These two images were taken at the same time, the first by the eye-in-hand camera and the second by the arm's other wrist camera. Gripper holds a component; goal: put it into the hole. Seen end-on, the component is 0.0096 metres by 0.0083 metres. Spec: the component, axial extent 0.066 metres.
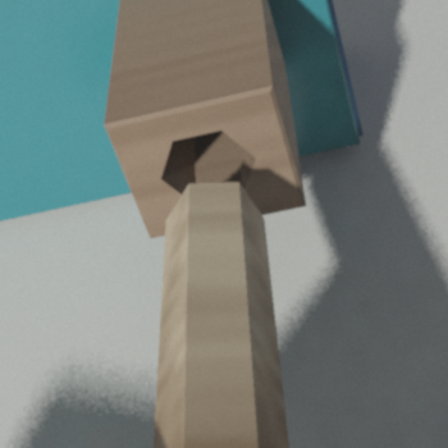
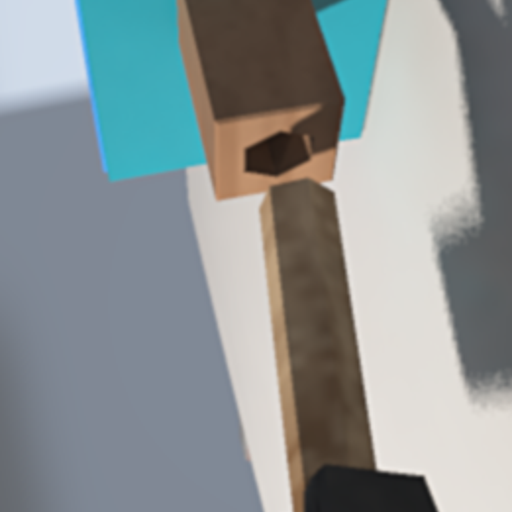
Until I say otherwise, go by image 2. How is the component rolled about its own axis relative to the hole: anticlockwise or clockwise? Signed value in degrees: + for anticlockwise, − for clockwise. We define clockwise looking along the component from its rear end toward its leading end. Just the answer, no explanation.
-14

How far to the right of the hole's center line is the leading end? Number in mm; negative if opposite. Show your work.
Leading end at (296, 199), hole at (278, 154)
Gap along the axis ≈ 7.4 mm
Pushed straight in, it lands at (282, 151)
Its miss has a component of 5.0 px to the right
Scale that way ≈ 7.93 px/mm
Offset = 5.0 / 7.93 = 0.6 mm
Answer: 0.6

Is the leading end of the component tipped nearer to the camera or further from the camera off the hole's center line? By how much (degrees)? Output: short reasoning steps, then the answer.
If it were straight, the component would be seen about 59° from end-on
It's seen about 56° from end-on
Its rear end leans 59 - 56 = 3° nearer to the camera, so its leading end points further from the camera
Answer: 3° further

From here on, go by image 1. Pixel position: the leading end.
(215, 219)

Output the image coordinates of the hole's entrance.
(208, 168)

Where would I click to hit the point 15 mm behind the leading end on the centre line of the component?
(217, 320)

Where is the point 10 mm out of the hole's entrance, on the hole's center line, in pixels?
(209, 234)

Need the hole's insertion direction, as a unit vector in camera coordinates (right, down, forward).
[0.01, -0.54, 0.84]

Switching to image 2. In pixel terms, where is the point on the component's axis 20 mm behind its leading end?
(315, 346)

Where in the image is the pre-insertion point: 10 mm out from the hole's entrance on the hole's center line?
(297, 220)

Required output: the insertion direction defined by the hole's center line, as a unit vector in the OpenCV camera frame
[-0.26, -0.87, 0.42]

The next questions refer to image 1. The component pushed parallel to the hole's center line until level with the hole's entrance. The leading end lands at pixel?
(213, 171)

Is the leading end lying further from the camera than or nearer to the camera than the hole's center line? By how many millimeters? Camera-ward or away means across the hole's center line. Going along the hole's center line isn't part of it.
0.4 mm further
